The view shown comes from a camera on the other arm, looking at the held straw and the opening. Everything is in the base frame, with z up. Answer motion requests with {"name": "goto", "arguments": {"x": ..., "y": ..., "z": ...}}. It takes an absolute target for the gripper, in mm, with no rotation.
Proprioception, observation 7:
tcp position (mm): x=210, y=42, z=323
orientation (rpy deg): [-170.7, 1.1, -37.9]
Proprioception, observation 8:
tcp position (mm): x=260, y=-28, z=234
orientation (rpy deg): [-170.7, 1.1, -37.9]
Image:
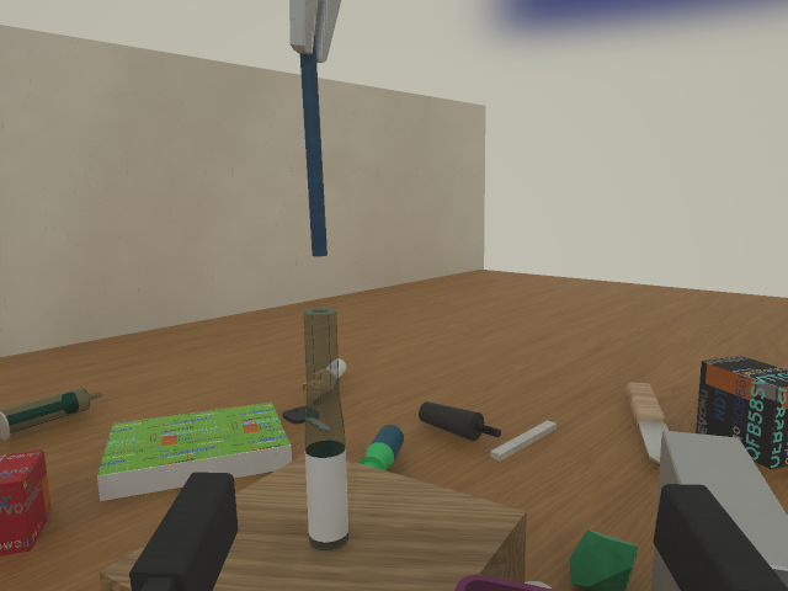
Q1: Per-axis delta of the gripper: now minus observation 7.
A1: x=50, y=-70, z=-89

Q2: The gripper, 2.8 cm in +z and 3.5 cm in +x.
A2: {"name": "goto", "arguments": {"x": 295, "y": -28, "z": 262}}
